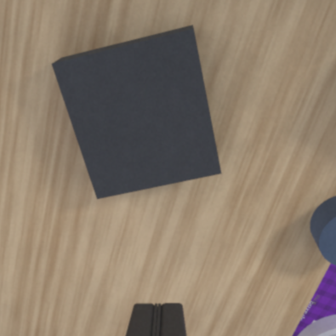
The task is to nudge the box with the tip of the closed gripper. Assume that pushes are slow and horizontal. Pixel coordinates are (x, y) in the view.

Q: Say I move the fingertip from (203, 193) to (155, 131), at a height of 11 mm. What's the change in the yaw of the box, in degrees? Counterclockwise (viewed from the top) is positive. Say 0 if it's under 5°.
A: 0
